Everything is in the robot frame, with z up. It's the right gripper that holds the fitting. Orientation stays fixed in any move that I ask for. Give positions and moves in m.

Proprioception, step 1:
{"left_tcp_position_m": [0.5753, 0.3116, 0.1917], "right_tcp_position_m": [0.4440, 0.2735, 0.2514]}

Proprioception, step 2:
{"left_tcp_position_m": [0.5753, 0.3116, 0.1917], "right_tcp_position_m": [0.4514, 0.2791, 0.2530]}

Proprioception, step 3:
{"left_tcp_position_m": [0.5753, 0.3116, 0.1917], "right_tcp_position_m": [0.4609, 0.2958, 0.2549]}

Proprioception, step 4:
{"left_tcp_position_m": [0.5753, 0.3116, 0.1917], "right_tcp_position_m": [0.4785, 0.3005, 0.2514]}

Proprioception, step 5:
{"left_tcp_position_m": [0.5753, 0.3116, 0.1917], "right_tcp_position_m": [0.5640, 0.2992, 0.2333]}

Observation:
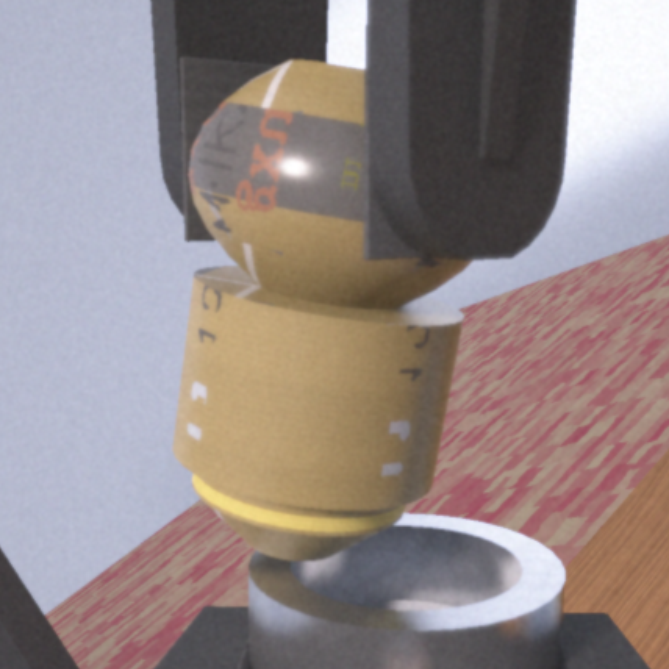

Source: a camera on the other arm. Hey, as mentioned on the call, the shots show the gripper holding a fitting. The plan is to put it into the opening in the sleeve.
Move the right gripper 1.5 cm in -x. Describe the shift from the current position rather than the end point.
[-0.0150, 0.0000, 0.0000]

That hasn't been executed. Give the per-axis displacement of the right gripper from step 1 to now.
[0.1200, 0.0257, -0.0181]
